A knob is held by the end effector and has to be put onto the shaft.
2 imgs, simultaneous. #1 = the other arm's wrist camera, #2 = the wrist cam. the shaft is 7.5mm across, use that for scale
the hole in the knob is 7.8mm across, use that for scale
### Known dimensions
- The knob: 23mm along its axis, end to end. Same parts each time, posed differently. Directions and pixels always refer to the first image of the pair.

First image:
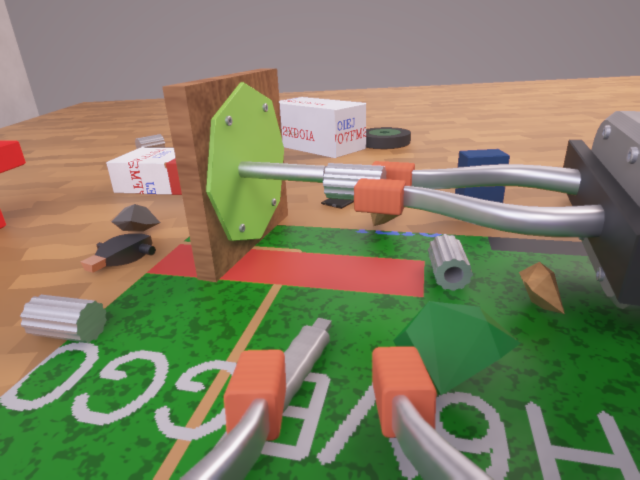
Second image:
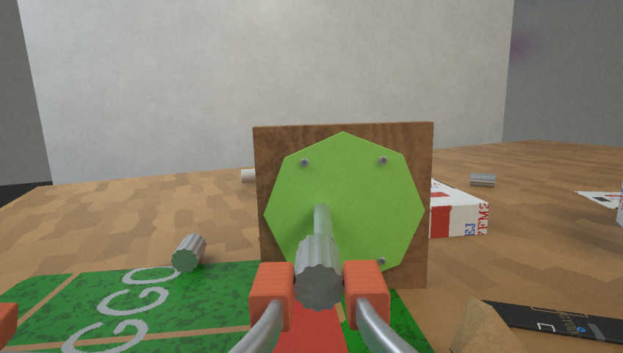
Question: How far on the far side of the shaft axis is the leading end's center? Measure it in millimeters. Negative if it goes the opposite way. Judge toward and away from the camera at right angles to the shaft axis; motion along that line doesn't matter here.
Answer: -1.7
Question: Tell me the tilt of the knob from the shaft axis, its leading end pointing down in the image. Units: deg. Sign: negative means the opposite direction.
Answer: 0.0
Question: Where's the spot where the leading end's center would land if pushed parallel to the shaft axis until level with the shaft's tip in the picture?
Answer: [323, 180]
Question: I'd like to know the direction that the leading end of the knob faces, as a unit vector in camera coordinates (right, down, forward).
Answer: [-0.95, -0.10, 0.31]

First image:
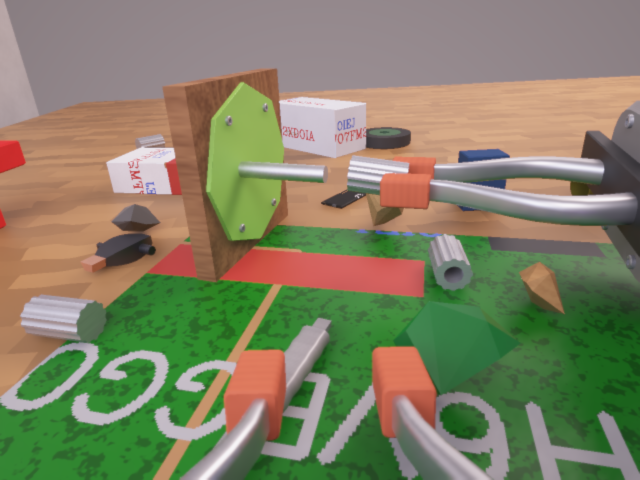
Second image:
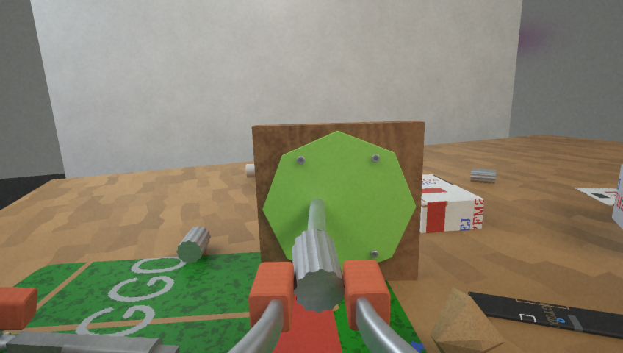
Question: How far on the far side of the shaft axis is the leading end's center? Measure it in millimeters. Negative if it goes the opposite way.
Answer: -1.0
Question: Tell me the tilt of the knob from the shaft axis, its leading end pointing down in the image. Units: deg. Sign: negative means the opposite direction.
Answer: -4.6
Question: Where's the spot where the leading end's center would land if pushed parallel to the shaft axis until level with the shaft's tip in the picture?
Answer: [324, 171]
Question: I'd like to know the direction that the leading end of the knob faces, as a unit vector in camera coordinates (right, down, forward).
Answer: [-0.97, -0.17, 0.18]

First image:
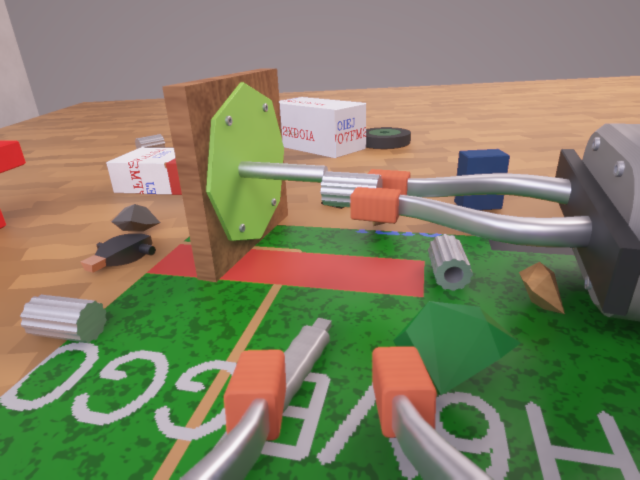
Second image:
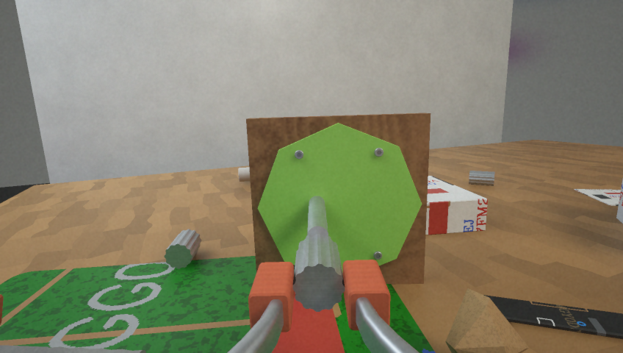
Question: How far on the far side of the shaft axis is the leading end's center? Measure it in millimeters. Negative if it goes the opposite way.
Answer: 1.8
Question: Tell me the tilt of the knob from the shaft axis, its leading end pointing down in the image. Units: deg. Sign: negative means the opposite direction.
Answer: 0.0
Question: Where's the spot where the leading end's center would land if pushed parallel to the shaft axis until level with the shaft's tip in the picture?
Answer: [325, 188]
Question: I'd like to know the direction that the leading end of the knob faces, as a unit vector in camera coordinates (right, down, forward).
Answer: [-0.95, -0.10, 0.31]

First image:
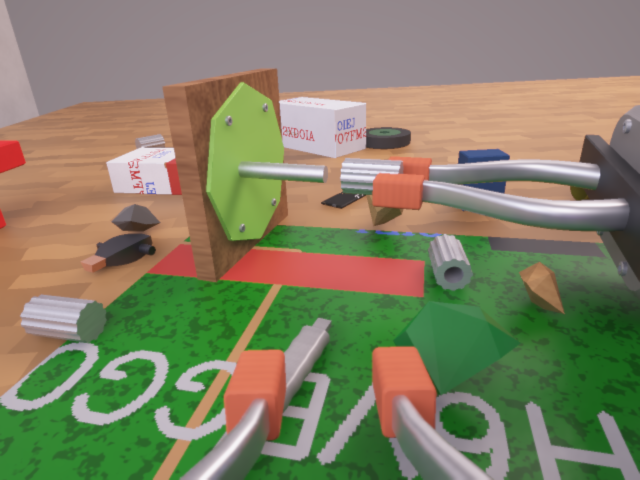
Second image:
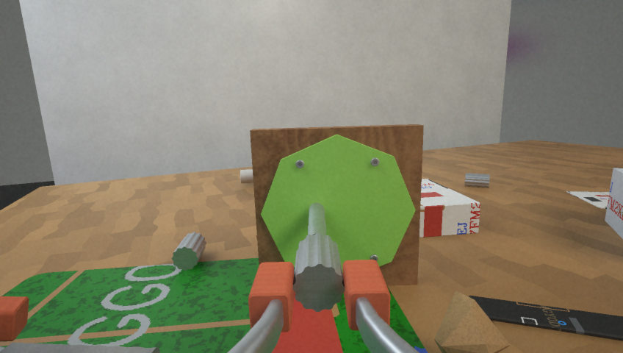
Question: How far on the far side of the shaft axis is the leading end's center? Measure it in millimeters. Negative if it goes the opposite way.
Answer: 0.0
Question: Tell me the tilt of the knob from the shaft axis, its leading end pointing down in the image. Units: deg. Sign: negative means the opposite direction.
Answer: 0.0
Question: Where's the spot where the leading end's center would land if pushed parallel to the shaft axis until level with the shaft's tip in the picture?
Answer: [325, 174]
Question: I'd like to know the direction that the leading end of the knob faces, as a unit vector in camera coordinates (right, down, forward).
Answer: [-0.95, -0.10, 0.31]
